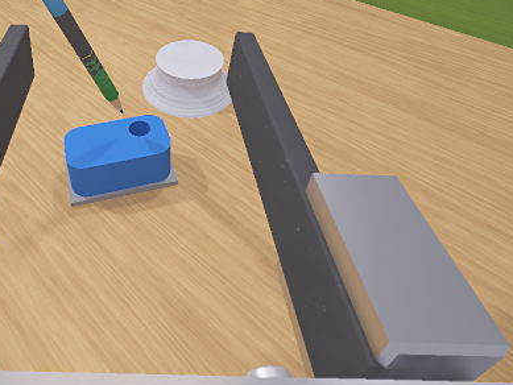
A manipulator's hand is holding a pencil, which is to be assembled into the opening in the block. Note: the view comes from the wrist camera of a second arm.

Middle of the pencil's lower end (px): (122,113)
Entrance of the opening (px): (139,128)
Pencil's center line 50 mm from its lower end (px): (94,67)
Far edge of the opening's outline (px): (138,120)
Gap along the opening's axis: 19 mm
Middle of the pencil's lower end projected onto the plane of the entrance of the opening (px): (124,132)
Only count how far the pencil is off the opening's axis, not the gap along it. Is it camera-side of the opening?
Yes.
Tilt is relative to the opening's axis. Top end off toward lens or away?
toward
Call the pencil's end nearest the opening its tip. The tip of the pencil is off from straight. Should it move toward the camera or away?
toward
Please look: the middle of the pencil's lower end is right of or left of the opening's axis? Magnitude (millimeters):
Left, 11 mm
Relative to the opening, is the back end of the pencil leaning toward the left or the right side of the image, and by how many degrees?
Toward the left side, 18 degrees
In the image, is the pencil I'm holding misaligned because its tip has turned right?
Yes
